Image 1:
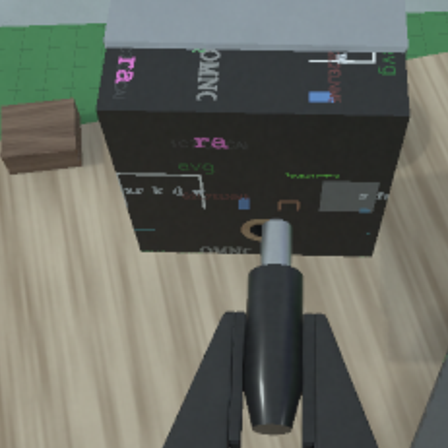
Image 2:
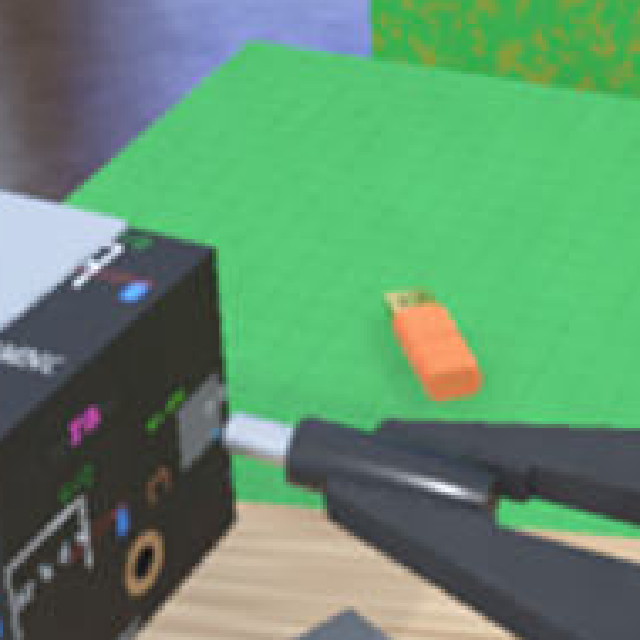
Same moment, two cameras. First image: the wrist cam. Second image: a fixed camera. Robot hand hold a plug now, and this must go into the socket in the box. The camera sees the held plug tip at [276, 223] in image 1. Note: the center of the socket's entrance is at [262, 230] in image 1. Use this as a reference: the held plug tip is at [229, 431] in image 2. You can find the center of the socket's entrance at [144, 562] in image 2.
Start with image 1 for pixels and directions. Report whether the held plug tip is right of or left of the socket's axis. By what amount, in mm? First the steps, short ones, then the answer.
Tip at [276, 223], socket at [262, 230]
Gap along the axis ≈ 14.1 mm
Pushed straight in, it lands at [278, 161]
Its miss has a component of 13.8 px right
Scale that way ≈ 4.83 px/mm
Offset = 13.8 / 4.83 = 2.9 mm
So: Right, 2.9 mm

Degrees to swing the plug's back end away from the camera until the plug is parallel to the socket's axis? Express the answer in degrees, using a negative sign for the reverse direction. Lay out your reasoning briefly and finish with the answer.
Tip at [276, 223]
30 mm back along its center line: [273, 379]
If it were straight, that would be at [273, 379]
The difference has a component of 0.0 px farther from the camera
At about 2.05 px/mm, that's 0.0 / 2.05 = 0.0 mm
Its back end leans asin(0.0 / 30) = 0° that way
So: 0

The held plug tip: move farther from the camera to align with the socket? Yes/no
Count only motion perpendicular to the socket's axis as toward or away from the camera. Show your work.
Image 1: tip at [276, 223], socket at [262, 230]
Image 2: tip at [229, 431], socket at [144, 562]
Let g be the gap along the axis, d the offset away from image 1's camera, and s the offset to the right in image 1
s ≈ 2.9 mm
In image 1 it looks -1.2 mm out along the axis: 0.85 g + 0.52 d - 0.01 s = -1.2
In image 2 it looks -20.2 mm across the axis (down is positive): 0.72 d - 0.69 s = -20.2
Solving: g = 14.1 mm, d = -25.3 mm
So: Yes

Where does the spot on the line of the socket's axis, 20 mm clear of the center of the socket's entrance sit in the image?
[259, 311]

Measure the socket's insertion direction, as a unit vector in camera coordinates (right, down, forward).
[0.03, -0.90, 0.43]

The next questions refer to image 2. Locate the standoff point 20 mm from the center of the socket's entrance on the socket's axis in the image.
[265, 600]

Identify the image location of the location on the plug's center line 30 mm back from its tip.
[431, 486]

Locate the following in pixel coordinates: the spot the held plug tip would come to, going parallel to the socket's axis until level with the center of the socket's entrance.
[139, 406]
